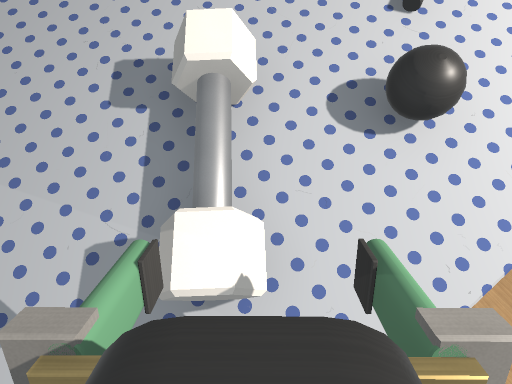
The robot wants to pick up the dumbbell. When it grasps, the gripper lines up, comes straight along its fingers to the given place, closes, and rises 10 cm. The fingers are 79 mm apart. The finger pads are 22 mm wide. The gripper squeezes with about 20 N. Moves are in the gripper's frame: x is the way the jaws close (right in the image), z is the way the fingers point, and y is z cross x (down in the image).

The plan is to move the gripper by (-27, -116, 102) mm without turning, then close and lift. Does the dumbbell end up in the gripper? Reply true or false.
false

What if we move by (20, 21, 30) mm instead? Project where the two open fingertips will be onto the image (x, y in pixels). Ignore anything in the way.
(220, 268) and (374, 268)

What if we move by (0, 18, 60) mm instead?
(194, 236) and (324, 236)

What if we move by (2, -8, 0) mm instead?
(165, 246) and (363, 245)

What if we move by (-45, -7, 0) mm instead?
(48, 247) and (243, 246)
